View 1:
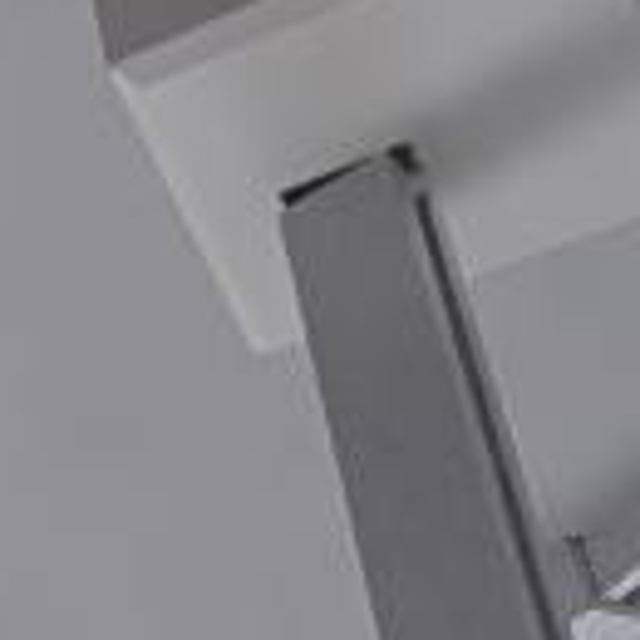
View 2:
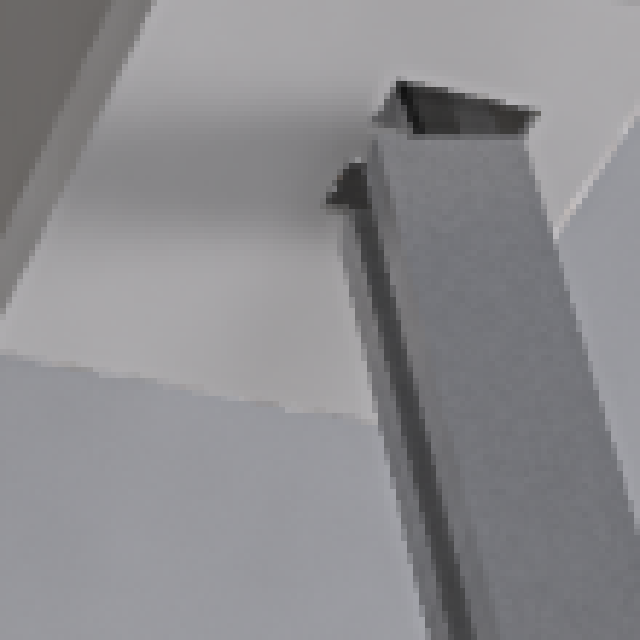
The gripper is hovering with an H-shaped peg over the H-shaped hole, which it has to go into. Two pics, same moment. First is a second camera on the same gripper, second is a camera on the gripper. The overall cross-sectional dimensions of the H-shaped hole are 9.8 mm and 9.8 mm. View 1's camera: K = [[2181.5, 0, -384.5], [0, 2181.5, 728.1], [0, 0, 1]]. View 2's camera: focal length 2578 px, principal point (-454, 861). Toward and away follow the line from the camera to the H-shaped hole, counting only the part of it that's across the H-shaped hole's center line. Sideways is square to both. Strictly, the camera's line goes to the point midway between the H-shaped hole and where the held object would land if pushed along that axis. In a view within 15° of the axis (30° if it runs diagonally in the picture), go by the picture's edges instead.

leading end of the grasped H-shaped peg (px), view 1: (360, 216)
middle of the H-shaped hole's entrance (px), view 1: (360, 207)
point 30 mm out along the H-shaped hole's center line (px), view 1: (448, 506)
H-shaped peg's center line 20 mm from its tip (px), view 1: (409, 396)
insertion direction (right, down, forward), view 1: [-0.03, -0.85, 0.52]
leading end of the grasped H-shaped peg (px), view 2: (428, 191)
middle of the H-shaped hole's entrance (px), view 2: (429, 160)
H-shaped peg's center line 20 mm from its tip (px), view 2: (487, 419)
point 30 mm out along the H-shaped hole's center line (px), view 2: (547, 475)
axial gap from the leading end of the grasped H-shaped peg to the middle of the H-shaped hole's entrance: 1.8 mm
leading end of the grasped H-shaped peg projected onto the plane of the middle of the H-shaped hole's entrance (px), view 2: (422, 174)
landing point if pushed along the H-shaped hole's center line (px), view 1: (355, 199)
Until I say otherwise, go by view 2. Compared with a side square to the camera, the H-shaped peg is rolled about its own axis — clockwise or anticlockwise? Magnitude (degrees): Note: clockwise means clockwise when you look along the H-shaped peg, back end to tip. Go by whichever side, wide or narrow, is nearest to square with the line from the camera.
26 degrees clockwise
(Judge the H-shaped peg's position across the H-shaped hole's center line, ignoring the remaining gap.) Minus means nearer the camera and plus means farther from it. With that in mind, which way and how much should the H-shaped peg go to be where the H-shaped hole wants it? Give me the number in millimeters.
-0.9 mm
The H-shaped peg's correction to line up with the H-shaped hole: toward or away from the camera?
Toward
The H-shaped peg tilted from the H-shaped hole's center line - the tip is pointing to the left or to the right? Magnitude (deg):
4 degrees right
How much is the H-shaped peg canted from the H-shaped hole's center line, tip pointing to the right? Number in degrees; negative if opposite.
4
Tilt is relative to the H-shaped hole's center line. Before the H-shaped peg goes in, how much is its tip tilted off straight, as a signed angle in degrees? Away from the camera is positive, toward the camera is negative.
-4°
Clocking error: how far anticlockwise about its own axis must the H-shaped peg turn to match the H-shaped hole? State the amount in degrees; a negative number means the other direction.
-14
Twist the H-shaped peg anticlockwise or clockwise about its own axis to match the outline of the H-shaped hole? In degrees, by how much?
14 degrees clockwise
